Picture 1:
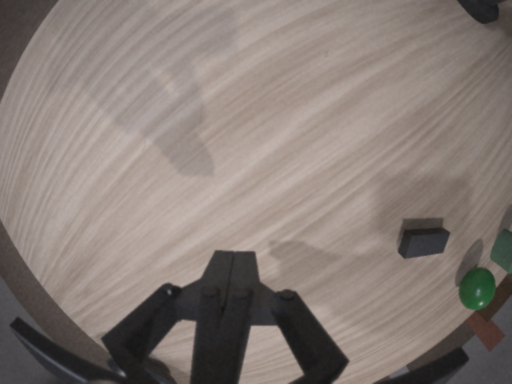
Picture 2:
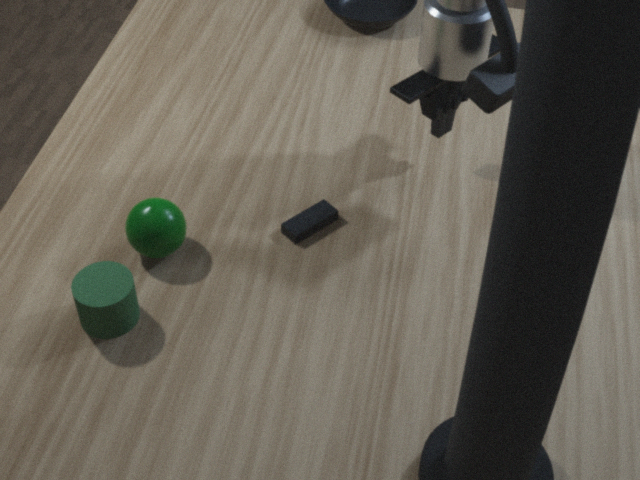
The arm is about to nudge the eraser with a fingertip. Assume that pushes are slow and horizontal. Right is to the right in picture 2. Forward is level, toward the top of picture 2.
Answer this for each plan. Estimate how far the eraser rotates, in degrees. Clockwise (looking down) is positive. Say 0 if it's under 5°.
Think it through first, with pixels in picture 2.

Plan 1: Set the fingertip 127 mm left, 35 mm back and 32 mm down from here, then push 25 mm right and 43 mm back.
Center of mass: [309, 221]
Path: [303, 180] to [331, 213]
Looking along the push, its line passes 21 mm left of the center of mass.
Pushing on the left turns it clockwise.
Answer: 37
